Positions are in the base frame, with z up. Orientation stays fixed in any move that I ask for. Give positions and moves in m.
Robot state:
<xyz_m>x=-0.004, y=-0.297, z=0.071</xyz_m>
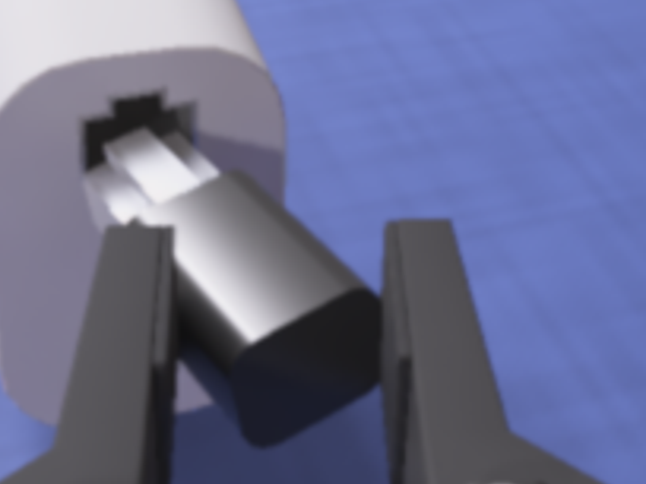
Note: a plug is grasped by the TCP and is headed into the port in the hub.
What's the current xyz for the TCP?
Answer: x=-0.004, y=-0.297, z=0.071
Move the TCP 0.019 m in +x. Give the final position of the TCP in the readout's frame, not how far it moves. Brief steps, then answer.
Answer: Now at x=-0.004, y=-0.297, z=0.071
Move by x=0.019, y=0.000, z=0.000
x: -0.004 + 0.019 = 0.015
y: -0.297 + 0.000 = -0.297
z: 0.071 + 0.000 = 0.071
Final answer: x=0.015, y=-0.297, z=0.071
